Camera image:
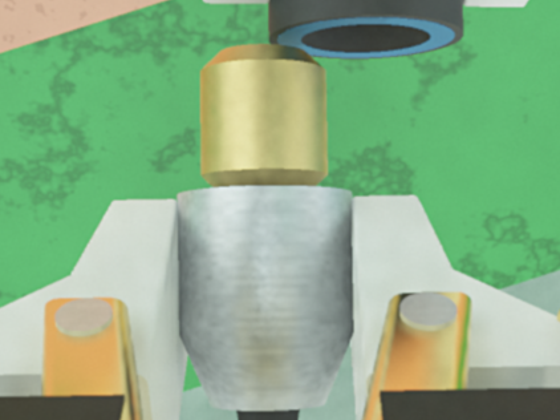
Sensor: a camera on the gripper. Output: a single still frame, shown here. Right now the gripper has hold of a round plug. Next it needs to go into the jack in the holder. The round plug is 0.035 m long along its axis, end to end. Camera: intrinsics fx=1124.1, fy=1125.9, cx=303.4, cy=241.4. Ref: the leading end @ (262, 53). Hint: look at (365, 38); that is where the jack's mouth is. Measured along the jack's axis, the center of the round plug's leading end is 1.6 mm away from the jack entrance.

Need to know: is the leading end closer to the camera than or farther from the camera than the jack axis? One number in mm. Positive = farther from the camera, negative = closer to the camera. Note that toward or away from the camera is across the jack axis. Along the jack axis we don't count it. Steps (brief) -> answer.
Leading end at (262, 53), jack at (365, 38)
Gap along the axis ≈ 1.6 mm
Pushed straight in, it lands at (262, 37)
Its miss has a component of 3.2 px closer to the camera
Scale that way ≈ 2.26 px/mm
Offset = 3.2 / 2.26 = 1.4 mm
So: -1.4
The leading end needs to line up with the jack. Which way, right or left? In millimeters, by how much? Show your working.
Leading end at (262, 53), jack at (365, 38)
Gap along the axis ≈ 1.6 mm
Pushed straight in, it lands at (262, 37)
Its miss has a component of 103.0 px left
Scale that way ≈ 9.98 px/mm
Offset = 103.0 / 9.98 = 10.3 mm
So: 10.3 mm right
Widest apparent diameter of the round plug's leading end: 87 px
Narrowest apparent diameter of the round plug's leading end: 19 px
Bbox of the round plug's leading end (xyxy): [219, 44, 306, 62]
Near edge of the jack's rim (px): (368, 23)
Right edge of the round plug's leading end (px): (306, 52)
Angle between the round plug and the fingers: 55°
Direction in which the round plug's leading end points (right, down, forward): [-0.02, -1.00, 0.05]
